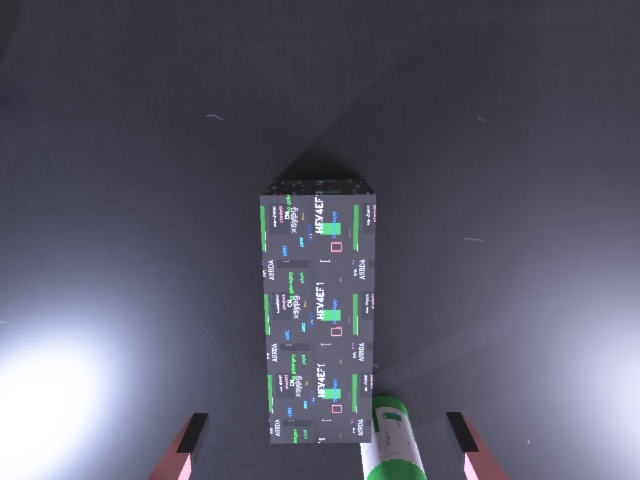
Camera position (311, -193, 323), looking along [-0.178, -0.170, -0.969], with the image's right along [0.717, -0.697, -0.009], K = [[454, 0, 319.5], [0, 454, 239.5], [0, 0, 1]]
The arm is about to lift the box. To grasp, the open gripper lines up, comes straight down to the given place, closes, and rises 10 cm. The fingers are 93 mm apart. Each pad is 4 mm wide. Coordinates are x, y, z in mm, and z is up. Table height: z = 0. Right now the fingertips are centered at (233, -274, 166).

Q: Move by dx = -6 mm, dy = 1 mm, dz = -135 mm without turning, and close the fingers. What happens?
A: It's held firmly, and lifts cleanly.

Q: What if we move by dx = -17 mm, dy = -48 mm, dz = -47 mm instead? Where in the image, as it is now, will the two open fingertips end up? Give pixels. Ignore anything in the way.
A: (277, 441) and (456, 441)
